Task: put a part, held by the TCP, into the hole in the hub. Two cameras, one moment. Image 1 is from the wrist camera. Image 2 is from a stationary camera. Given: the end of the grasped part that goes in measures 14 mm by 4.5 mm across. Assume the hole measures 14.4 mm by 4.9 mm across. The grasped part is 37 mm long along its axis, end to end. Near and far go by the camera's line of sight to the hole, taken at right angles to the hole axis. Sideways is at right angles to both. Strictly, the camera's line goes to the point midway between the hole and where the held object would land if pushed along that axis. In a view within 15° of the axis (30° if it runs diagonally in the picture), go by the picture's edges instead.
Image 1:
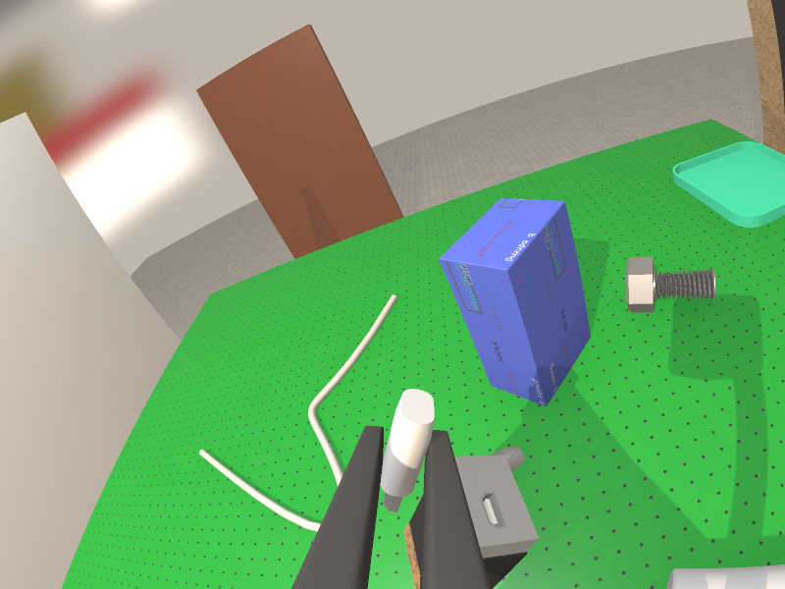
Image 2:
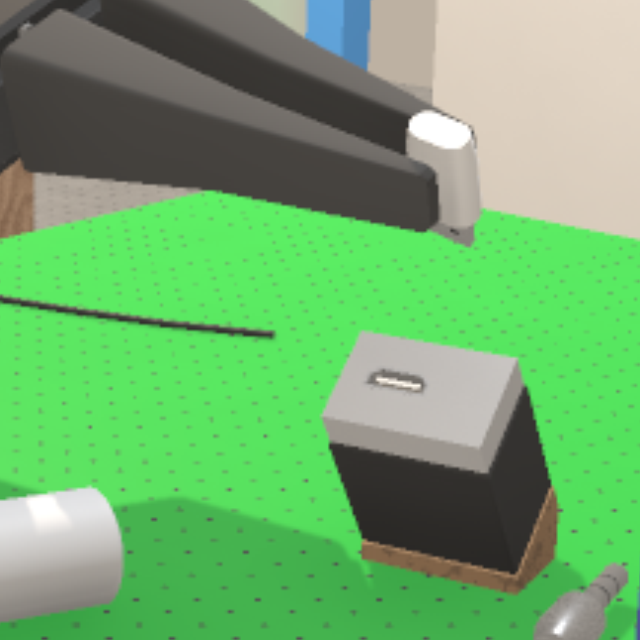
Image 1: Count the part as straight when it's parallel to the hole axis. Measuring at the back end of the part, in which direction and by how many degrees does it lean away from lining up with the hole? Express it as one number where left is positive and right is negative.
+4°

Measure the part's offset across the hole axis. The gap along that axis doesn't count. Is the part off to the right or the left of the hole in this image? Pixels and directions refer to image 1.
The left

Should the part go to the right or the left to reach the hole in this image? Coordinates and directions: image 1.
The right

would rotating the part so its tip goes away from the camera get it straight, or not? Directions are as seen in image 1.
yes

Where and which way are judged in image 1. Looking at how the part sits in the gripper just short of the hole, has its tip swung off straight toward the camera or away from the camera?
Its tip has swung 5° toward the camera.

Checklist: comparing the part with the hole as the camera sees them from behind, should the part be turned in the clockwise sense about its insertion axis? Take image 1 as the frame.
No

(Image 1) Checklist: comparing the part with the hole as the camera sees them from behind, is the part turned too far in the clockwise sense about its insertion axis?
Yes

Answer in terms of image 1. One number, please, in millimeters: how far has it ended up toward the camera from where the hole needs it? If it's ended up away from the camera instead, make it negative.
+23 mm

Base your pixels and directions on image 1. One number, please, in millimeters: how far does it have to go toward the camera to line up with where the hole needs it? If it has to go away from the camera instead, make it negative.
-23 mm

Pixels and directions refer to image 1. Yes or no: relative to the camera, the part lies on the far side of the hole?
No
